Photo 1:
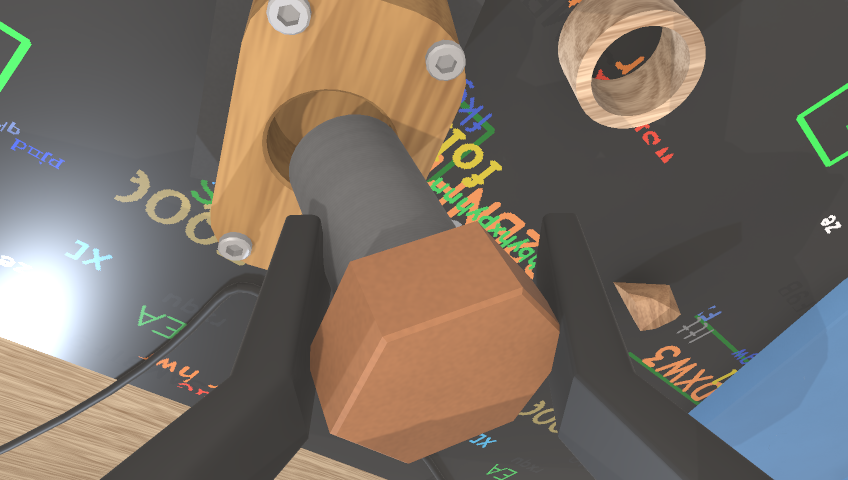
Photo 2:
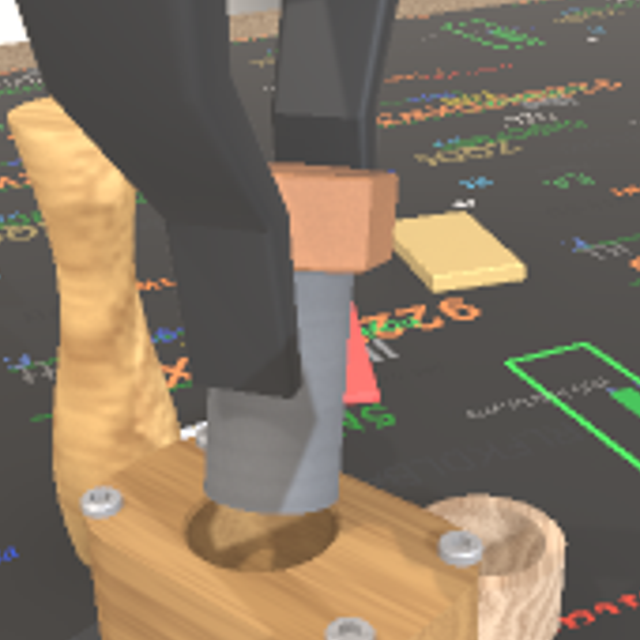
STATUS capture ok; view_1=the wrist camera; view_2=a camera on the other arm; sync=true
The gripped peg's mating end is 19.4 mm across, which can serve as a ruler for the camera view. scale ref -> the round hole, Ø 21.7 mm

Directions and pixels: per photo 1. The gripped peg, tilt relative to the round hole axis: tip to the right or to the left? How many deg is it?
16 deg left
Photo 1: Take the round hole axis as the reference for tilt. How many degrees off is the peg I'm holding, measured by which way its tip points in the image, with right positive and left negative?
-16°
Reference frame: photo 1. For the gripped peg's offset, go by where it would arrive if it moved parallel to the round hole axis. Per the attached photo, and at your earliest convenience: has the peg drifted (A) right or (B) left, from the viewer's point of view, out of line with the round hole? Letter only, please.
A
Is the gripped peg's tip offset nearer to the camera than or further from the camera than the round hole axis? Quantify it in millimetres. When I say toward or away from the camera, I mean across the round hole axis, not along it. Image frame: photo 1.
0.4 mm further
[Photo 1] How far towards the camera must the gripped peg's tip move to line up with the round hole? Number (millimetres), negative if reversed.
0.4
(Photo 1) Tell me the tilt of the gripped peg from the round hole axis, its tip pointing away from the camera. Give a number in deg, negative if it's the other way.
2
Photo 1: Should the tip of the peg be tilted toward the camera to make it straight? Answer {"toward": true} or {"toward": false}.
{"toward": true}
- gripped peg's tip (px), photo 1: [347, 166]
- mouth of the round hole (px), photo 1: [331, 149]
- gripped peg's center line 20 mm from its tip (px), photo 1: [386, 243]
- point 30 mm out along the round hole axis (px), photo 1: [327, 279]
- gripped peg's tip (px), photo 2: [271, 491]
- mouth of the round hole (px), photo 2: [261, 523]
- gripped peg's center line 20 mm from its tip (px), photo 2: [278, 356]
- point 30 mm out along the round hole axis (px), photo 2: [250, 337]
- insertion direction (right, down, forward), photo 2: [0.04, 0.88, 0.47]
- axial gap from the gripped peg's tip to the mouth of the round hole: 4.0 mm
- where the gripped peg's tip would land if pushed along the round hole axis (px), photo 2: [272, 514]
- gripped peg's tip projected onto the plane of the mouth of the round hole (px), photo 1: [347, 152]
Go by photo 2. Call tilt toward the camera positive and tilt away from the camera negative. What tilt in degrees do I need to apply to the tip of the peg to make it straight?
-15°
